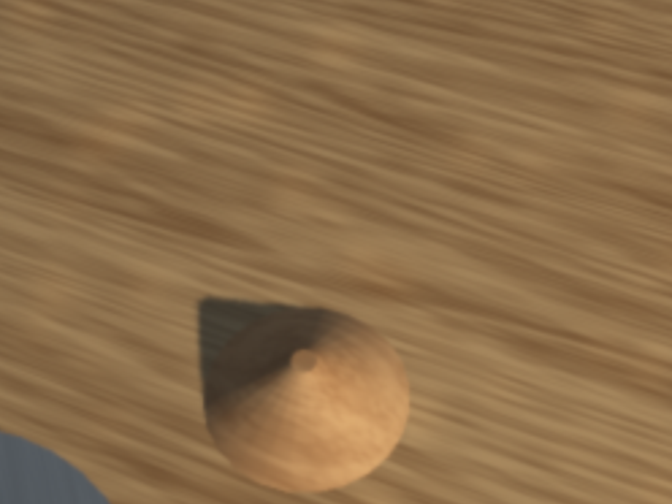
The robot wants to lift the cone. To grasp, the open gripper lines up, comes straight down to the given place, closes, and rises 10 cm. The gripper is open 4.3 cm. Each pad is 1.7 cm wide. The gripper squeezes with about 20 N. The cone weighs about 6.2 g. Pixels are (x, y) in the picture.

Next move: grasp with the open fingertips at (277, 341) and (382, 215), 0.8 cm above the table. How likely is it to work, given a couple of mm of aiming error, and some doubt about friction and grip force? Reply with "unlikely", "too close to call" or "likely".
unlikely
